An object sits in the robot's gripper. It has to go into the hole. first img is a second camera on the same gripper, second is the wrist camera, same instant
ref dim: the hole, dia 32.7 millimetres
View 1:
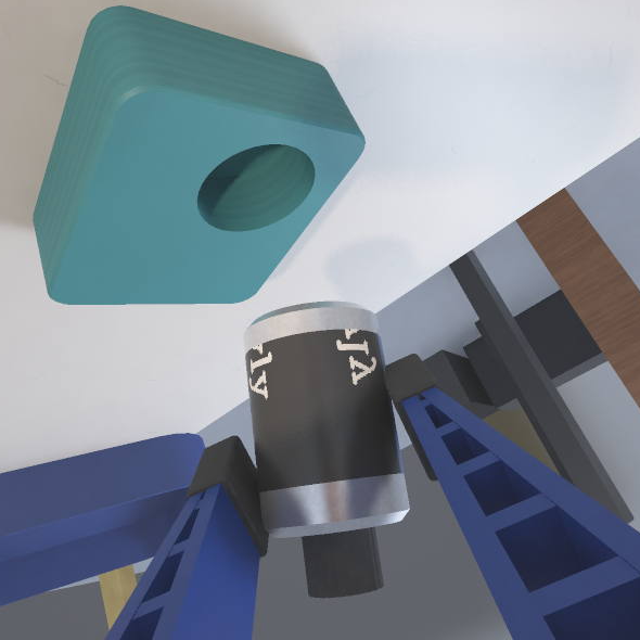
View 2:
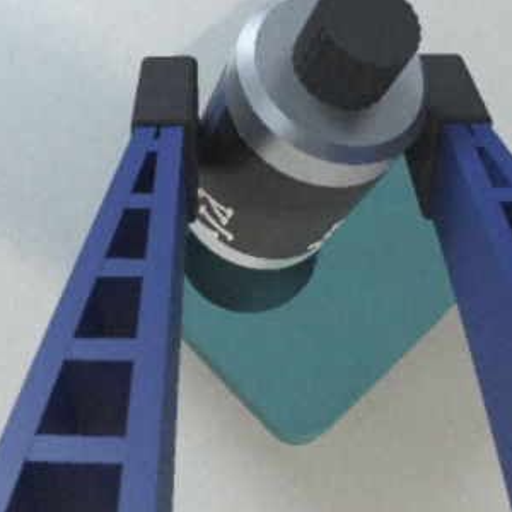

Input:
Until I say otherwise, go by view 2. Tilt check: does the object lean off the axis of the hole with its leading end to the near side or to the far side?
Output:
near side
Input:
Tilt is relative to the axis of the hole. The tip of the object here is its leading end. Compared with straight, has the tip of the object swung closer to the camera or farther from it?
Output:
closer
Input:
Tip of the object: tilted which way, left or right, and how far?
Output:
14.7° to the left
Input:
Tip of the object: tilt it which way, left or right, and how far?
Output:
14.7° to the right
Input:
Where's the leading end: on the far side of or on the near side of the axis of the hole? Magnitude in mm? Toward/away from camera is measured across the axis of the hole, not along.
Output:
near side, 2.0 mm
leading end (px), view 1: (309, 320)
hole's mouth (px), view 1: (257, 191)
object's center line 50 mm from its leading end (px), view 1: (340, 550)
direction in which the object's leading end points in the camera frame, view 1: [-0.13, -0.95, 0.29]
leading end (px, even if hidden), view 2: (254, 196)
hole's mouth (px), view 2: (248, 244)
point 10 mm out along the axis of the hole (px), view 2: (249, 232)
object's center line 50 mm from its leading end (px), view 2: (351, 49)
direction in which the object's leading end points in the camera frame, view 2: [-0.27, 0.51, 0.82]
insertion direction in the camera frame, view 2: [0.00, 0.41, 0.91]
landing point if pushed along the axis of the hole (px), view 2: (251, 253)
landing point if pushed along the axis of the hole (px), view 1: (253, 187)
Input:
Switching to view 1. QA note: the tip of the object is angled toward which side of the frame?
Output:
Right
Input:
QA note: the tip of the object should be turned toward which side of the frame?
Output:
Left
